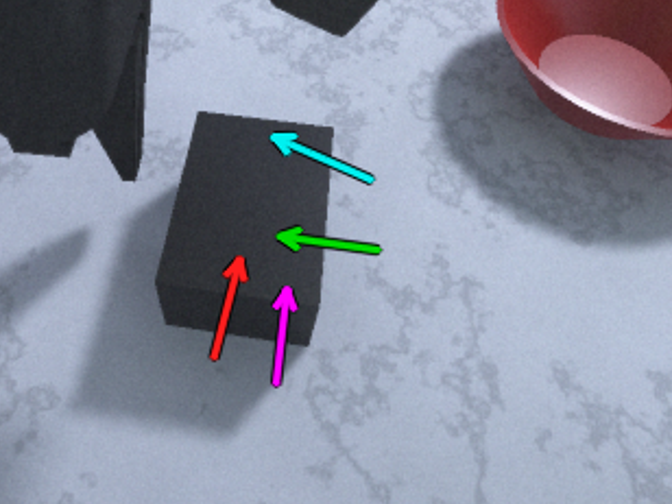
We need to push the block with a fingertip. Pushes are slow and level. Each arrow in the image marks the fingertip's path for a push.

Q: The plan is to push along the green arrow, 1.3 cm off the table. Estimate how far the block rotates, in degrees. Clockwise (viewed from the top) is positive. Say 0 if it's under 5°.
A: 0
